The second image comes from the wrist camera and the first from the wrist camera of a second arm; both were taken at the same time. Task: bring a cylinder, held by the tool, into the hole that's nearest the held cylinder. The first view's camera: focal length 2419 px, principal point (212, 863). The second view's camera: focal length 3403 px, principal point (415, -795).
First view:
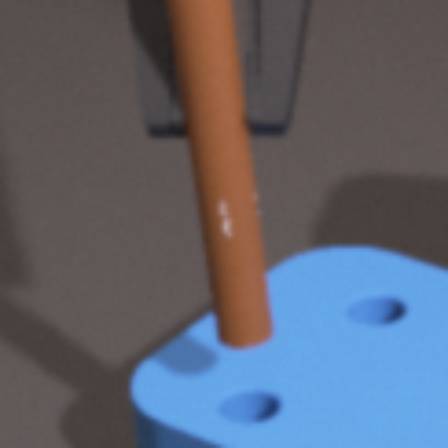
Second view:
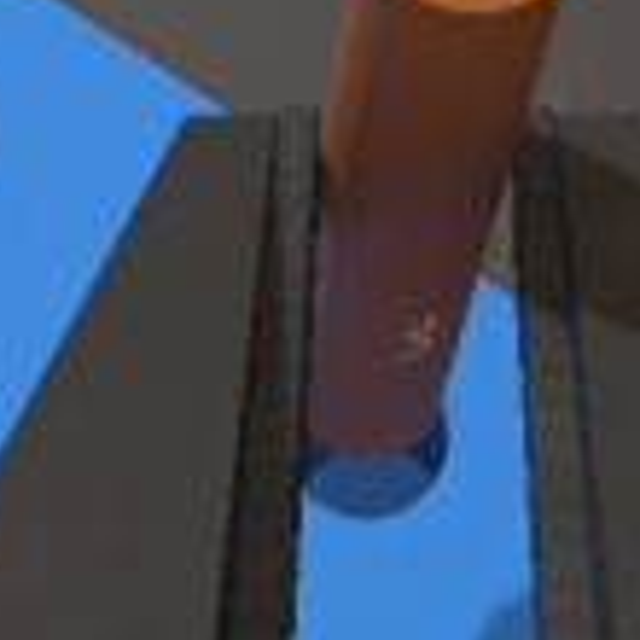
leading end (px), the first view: (245, 335)
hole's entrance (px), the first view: (249, 404)
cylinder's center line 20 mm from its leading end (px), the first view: (226, 196)
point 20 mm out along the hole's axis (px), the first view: (241, 275)
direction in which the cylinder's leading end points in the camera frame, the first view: [0.13, 0.76, 0.64]
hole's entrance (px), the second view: (367, 433)
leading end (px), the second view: (366, 377)
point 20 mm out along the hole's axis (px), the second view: (363, 288)
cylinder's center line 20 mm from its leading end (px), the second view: (396, 243)
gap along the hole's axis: 11 mm
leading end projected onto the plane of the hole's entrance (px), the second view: (368, 449)
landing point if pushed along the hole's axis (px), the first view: (249, 401)
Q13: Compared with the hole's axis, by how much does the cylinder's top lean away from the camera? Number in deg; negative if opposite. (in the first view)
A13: 4
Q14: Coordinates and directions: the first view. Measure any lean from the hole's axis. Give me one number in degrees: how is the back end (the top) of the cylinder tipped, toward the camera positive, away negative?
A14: -4°
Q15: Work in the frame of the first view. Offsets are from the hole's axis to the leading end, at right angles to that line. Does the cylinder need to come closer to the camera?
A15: Yes.
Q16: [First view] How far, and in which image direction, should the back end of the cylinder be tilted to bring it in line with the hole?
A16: 4° to the right
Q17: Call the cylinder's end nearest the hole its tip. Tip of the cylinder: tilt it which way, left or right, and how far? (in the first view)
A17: 4° to the left
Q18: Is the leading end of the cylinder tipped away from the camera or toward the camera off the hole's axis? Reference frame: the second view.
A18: away
